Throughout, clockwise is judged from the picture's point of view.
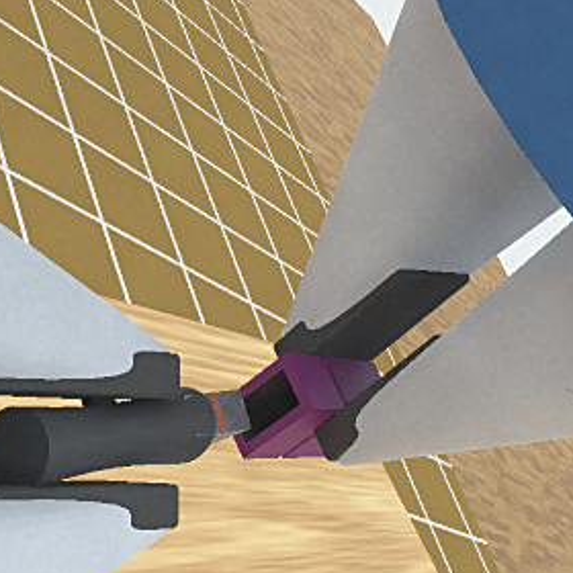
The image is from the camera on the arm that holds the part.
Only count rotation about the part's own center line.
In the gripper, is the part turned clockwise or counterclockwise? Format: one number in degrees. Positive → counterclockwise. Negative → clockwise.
17
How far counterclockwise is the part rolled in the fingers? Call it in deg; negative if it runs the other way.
17
